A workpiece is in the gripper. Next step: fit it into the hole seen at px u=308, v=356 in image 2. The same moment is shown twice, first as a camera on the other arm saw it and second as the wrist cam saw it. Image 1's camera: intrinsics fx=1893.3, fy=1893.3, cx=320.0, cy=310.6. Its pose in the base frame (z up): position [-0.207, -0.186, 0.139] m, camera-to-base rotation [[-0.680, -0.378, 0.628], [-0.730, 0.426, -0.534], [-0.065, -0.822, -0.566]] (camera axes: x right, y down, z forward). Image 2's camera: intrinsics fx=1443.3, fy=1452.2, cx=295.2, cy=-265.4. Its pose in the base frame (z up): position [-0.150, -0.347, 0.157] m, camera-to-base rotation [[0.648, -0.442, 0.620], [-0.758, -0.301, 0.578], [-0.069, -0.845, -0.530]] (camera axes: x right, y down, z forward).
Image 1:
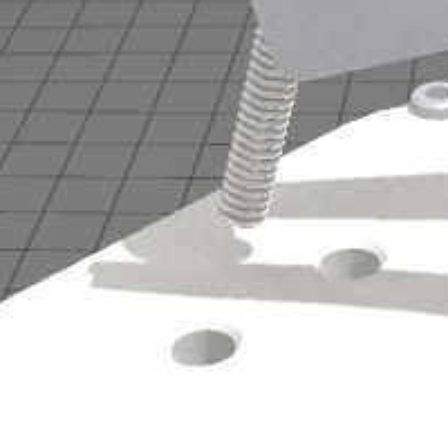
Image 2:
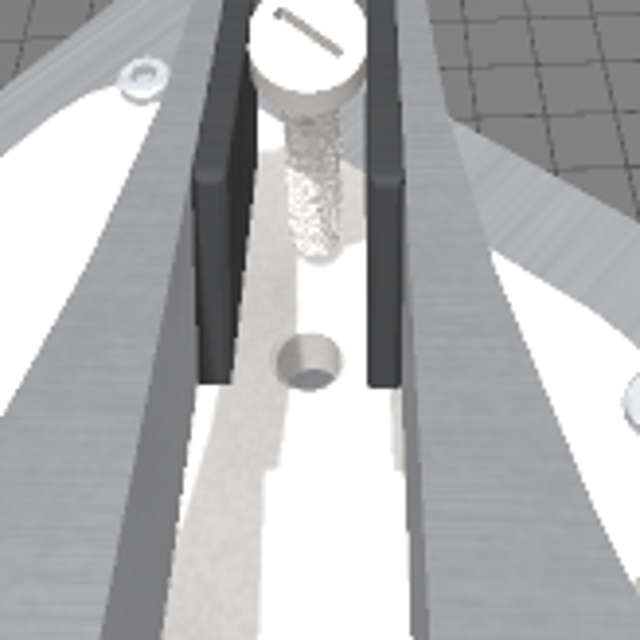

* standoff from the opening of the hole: 4.2 mm
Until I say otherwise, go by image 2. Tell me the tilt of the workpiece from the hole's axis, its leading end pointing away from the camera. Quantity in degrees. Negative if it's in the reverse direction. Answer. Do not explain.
16
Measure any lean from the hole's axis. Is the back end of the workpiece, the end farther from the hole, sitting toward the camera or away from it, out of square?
Toward the camera
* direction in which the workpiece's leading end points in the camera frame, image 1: [-0.21, 0.81, 0.55]
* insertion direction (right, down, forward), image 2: [0.07, 0.85, 0.53]
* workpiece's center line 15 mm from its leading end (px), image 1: (272, 79)
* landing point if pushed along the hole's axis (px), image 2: (318, 260)
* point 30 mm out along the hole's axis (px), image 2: (285, 124)
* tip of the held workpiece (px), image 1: (241, 215)
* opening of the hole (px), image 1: (349, 259)
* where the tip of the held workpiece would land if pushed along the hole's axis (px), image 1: (245, 252)
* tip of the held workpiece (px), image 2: (316, 231)
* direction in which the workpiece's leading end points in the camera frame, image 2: [0.03, 0.67, 0.74]
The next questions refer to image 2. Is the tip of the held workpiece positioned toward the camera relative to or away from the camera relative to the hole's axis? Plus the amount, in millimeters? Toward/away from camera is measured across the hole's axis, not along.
away, 10.3 mm
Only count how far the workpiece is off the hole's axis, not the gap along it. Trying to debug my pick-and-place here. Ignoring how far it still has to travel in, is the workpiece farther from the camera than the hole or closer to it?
Farther
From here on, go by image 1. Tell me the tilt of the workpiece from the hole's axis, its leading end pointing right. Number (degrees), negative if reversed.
-16
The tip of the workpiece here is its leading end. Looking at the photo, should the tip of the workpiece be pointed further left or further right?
It should be pointed further right.
